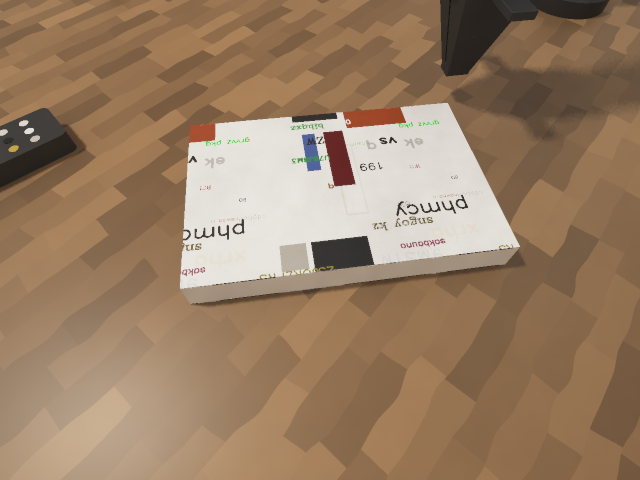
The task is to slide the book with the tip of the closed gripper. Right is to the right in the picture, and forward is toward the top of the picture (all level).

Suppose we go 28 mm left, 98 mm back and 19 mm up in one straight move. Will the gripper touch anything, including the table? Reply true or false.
false
